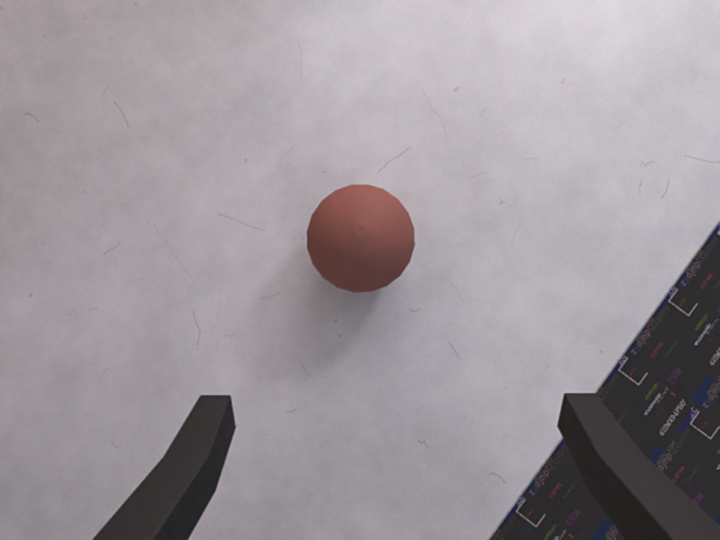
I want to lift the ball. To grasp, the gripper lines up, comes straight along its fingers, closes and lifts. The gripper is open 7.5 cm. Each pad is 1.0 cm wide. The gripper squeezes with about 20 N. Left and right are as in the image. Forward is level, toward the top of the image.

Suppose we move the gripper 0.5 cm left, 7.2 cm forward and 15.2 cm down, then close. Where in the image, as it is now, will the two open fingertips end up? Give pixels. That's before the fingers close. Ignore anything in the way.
(300, 217) and (438, 216)

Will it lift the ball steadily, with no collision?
Yes

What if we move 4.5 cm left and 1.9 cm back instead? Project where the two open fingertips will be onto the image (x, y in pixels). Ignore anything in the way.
(34, 497) and (362, 496)

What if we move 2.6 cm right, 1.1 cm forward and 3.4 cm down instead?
(352, 349) and (603, 347)

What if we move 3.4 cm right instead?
(381, 412) and (710, 410)

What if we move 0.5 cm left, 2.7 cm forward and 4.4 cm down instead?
(256, 296) and (488, 294)

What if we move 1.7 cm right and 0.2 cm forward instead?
(309, 402) and (636, 400)

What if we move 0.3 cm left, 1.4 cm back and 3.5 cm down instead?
(253, 432) and (505, 431)
